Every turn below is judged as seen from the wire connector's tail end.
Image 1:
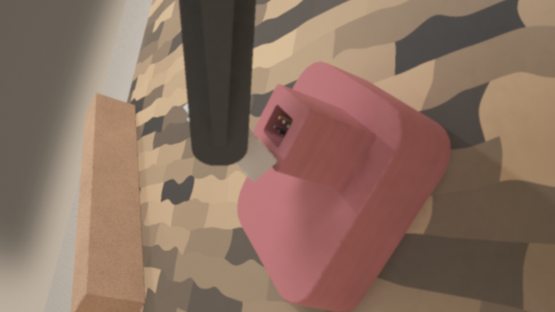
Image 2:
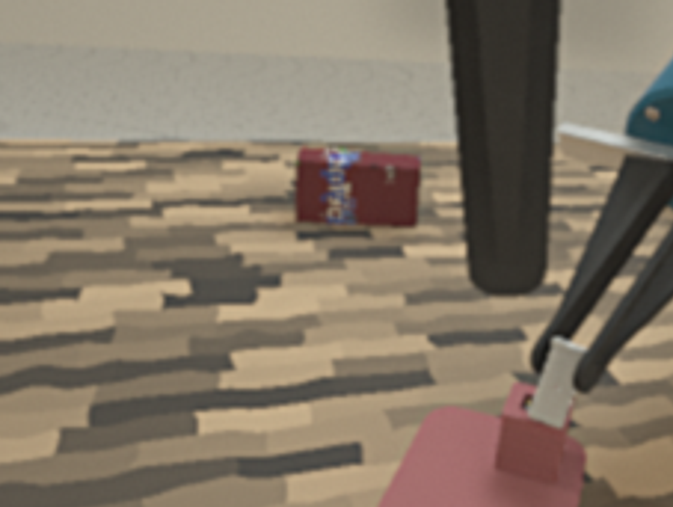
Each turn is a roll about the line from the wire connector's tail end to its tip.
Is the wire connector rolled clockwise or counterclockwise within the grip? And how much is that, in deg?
counterclockwise, 27.4°
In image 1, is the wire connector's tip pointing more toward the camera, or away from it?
away
